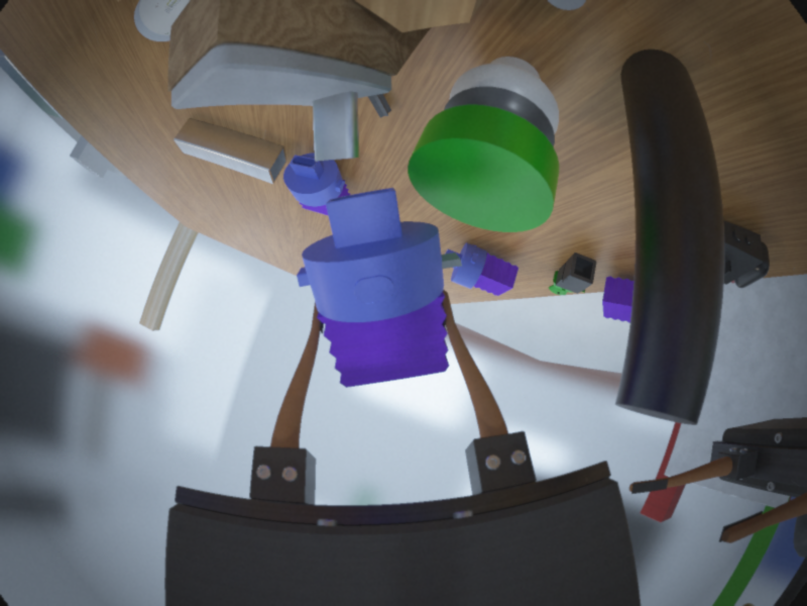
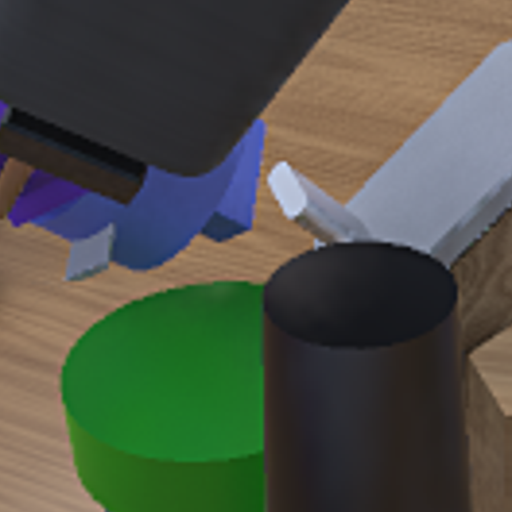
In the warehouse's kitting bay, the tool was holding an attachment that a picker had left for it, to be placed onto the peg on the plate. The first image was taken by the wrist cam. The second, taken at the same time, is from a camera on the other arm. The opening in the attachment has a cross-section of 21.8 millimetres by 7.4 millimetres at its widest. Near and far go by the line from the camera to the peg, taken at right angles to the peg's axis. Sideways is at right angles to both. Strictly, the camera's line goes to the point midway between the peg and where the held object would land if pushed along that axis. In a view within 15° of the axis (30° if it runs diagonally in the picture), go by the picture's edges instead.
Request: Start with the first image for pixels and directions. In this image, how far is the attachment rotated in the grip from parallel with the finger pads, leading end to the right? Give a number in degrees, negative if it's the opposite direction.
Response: -8
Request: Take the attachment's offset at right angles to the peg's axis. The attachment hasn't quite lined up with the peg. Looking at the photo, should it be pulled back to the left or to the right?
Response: It should be pulled back to the left.
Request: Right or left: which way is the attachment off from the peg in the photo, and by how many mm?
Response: Right, 8.0 mm
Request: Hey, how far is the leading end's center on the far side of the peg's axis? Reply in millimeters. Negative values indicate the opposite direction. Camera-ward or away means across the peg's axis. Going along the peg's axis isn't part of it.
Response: -4.1
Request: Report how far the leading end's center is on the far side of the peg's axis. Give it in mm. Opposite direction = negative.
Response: -4.1
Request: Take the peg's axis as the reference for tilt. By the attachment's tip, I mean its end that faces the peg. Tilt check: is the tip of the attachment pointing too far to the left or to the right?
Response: left
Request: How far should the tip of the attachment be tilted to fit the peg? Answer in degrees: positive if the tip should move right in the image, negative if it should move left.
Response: +8°
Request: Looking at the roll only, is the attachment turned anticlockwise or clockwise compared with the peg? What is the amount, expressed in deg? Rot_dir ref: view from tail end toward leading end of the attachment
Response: clockwise, 38°
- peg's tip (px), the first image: x=336, y=159
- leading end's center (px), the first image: x=360, y=194
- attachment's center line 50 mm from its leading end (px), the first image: x=384, y=315
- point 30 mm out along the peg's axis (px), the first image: x=341, y=238
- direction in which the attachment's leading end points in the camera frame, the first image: [-0.15, -0.87, -0.47]
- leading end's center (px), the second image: x=243, y=183
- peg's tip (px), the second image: x=286, y=189
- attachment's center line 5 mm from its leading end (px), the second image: x=223, y=172
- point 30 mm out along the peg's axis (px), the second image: x=179, y=107
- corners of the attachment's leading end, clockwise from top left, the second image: x=234, y=138, x=267, y=122, x=252, y=230, x=218, y=244
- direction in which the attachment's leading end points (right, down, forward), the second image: [0.71, 0.37, 0.60]
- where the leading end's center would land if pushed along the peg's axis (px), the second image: x=290, y=218
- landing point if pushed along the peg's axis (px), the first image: x=359, y=157
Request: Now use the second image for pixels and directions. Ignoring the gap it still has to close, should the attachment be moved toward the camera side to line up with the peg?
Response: No
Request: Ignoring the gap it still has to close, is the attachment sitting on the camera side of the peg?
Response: Yes
